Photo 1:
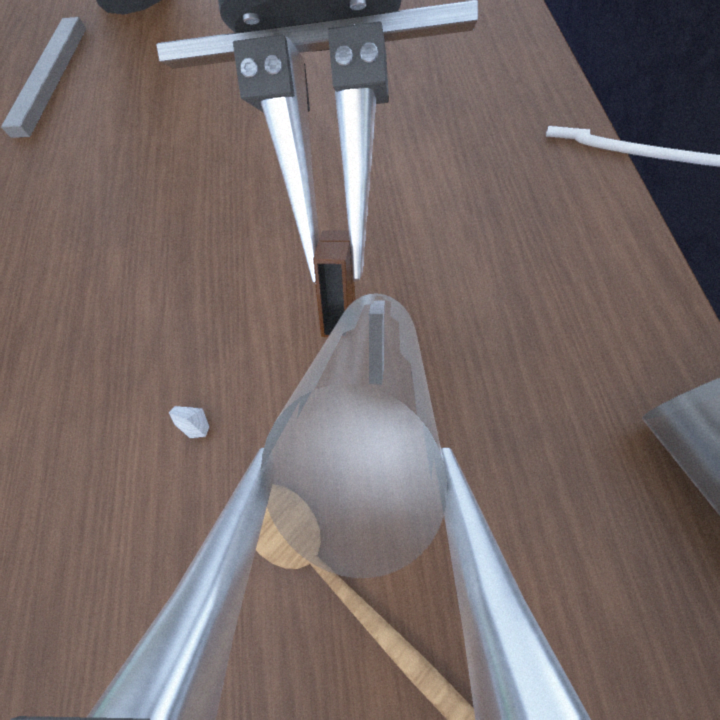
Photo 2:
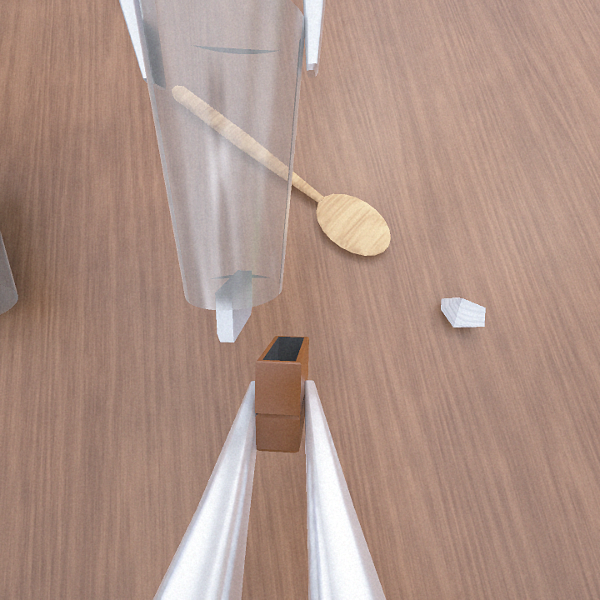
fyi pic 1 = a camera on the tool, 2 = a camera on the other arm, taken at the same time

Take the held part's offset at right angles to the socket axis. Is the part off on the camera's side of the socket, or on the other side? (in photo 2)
the other side
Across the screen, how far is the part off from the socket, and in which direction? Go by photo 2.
15.5 mm to the left
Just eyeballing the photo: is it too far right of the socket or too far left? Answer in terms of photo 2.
It's too far left.
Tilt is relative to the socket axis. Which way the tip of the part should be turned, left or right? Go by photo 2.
It should be turned to the left.
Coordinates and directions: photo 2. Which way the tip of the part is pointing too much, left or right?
It points too much to the right.
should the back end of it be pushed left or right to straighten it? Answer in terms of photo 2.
right
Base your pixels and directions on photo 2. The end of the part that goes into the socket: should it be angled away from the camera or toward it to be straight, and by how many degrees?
Toward the camera, 11.7°
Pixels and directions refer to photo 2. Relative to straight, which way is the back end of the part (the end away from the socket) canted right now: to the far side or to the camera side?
Camera side
